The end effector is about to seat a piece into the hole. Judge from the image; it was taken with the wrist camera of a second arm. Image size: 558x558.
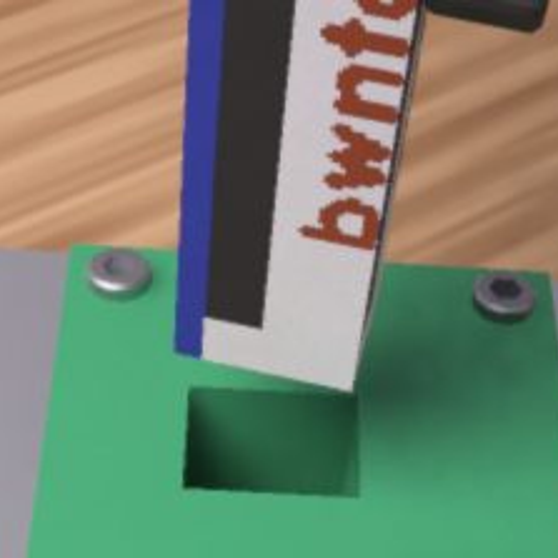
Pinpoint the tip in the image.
(276, 332)
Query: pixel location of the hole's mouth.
(272, 440)
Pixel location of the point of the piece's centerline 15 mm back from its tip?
(292, 192)
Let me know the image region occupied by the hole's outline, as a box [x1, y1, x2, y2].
[181, 385, 360, 498]
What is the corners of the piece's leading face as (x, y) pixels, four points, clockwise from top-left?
(215, 279), (363, 310), (341, 389), (186, 355)
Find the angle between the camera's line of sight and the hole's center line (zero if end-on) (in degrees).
43.8
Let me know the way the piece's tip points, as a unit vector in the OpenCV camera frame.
[-0.08, 0.62, 0.78]
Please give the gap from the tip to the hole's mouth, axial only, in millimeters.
14.8
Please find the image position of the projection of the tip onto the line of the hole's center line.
(283, 324)
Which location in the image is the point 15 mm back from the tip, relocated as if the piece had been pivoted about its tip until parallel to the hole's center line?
(289, 193)
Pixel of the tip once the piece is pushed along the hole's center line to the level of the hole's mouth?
(266, 449)
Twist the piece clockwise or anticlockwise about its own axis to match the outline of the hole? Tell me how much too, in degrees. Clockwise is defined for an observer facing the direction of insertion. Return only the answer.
11.9° anticlockwise
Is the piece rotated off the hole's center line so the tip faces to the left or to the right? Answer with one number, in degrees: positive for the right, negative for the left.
-1.0
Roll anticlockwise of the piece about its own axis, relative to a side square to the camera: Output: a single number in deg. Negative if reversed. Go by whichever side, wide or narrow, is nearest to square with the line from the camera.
-8.2
